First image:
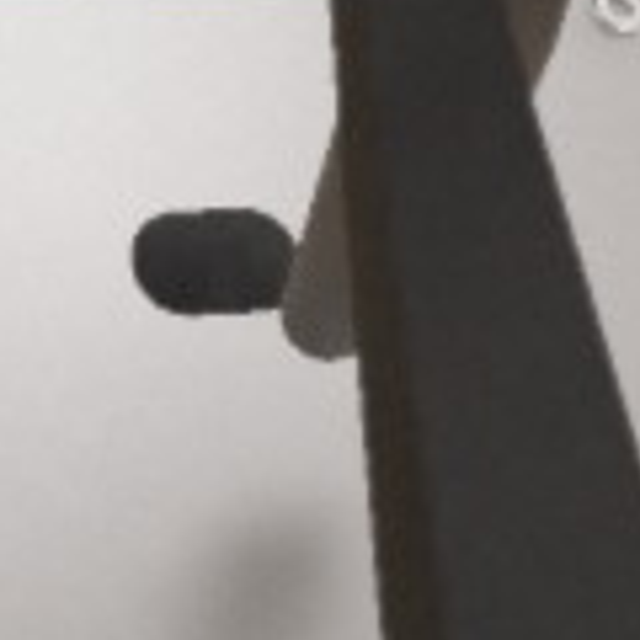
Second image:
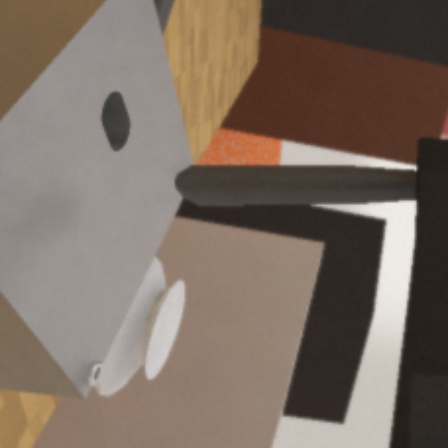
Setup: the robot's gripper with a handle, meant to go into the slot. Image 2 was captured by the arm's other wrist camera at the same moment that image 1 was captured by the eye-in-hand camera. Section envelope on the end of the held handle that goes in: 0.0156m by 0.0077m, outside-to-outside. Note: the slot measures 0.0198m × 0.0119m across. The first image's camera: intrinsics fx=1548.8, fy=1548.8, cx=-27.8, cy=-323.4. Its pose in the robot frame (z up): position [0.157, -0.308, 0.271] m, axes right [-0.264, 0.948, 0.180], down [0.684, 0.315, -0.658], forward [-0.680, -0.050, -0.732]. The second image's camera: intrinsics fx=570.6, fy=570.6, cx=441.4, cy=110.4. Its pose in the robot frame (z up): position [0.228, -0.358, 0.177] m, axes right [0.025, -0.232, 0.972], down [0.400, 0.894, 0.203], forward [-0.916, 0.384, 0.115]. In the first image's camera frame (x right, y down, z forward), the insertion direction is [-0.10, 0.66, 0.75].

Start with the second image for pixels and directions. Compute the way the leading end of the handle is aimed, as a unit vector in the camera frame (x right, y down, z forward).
[-1.00, -0.01, -0.07]

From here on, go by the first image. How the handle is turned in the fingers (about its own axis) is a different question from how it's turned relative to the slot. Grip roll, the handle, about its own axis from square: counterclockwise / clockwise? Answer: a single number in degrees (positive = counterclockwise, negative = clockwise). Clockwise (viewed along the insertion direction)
19

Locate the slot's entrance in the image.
(216, 260)

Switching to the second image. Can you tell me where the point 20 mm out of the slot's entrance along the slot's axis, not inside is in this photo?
(186, 131)

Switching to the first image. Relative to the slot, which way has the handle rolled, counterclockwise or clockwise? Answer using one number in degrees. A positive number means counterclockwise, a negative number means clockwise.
14

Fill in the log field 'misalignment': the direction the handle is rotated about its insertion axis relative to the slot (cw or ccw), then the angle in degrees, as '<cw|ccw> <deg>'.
ccw 14

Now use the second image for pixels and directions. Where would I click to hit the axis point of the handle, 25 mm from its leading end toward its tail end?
(272, 185)

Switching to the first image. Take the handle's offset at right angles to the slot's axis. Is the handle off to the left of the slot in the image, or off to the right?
It's off to the right.

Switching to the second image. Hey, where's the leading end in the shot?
(181, 185)

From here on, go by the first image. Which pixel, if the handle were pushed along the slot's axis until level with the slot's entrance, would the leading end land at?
(290, 401)

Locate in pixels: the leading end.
(351, 325)

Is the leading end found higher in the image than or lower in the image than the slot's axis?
Lower

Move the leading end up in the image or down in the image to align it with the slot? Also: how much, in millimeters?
14.8 mm up

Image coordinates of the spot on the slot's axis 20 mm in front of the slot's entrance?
(257, 187)

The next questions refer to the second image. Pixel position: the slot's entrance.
(116, 121)

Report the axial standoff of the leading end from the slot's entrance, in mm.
23.3

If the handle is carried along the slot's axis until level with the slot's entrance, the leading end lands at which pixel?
(95, 173)

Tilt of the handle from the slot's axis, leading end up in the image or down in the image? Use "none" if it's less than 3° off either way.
Down

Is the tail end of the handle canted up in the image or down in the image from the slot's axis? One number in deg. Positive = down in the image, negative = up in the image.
-8
